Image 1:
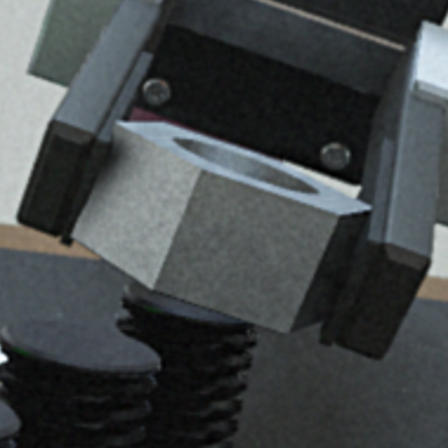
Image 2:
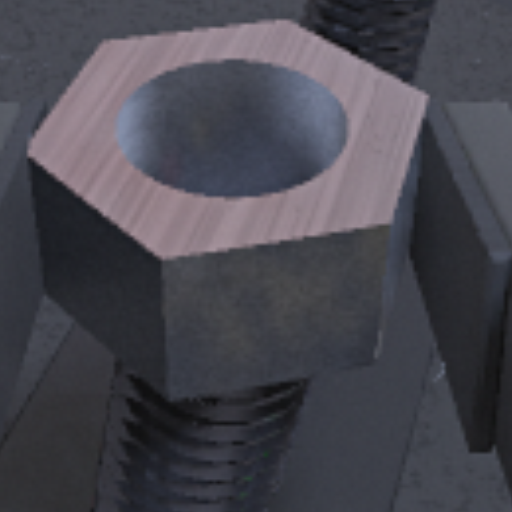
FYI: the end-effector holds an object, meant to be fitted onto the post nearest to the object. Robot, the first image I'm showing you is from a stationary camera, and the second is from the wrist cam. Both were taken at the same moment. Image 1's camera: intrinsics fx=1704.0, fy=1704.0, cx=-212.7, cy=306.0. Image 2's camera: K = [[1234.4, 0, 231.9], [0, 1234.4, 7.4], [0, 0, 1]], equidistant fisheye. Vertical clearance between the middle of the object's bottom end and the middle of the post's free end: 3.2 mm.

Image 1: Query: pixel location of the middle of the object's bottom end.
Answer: (197,280)

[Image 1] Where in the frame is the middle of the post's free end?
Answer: (193,299)

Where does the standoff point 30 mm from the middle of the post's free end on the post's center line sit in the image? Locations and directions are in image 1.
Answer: (239,85)

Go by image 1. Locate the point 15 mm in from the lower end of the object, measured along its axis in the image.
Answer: (239,179)

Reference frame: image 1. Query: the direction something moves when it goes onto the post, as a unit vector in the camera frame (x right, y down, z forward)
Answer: [-0.15, 0.96, 0.25]

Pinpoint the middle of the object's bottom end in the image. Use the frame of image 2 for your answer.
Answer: (232,265)

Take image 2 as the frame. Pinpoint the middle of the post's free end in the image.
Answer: (227,306)

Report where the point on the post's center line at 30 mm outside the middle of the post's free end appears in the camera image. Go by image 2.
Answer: (289,50)

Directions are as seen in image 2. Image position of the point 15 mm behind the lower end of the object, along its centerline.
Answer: (232,141)

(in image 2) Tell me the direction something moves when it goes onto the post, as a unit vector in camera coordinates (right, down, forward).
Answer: [-0.17, 0.84, 0.51]

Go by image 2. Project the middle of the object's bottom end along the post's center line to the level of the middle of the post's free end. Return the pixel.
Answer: (226,288)

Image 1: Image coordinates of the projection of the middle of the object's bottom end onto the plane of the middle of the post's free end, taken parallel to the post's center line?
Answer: (192,302)

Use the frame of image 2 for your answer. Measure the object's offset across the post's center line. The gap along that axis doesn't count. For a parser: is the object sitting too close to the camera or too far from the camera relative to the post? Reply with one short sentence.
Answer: It is too far from the camera.

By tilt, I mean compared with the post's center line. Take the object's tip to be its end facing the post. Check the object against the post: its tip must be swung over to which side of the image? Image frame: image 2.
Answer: Left

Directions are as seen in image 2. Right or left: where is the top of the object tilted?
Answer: left

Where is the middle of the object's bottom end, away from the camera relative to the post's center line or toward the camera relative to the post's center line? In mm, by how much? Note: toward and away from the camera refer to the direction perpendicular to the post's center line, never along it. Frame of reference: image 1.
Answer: Toward, 2.5 mm

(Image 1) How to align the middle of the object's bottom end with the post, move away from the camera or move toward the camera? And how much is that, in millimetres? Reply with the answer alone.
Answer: Away, 2.5 mm
